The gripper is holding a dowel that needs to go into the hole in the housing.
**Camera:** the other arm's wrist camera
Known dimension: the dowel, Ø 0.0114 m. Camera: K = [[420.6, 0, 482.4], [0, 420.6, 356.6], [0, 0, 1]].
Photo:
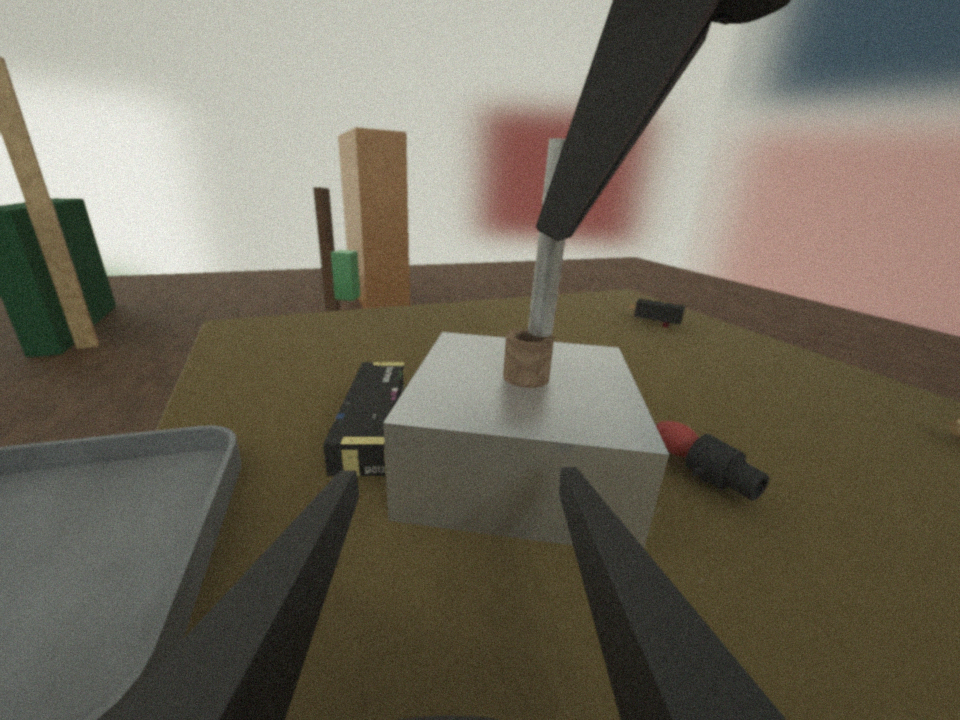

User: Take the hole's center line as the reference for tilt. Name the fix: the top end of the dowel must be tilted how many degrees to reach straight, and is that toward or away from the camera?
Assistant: 6.4 degrees away from the camera

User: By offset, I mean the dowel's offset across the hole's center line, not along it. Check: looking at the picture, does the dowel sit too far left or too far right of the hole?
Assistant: Too far right

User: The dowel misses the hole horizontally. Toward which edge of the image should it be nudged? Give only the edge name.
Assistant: left

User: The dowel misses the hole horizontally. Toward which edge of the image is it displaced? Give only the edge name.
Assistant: right
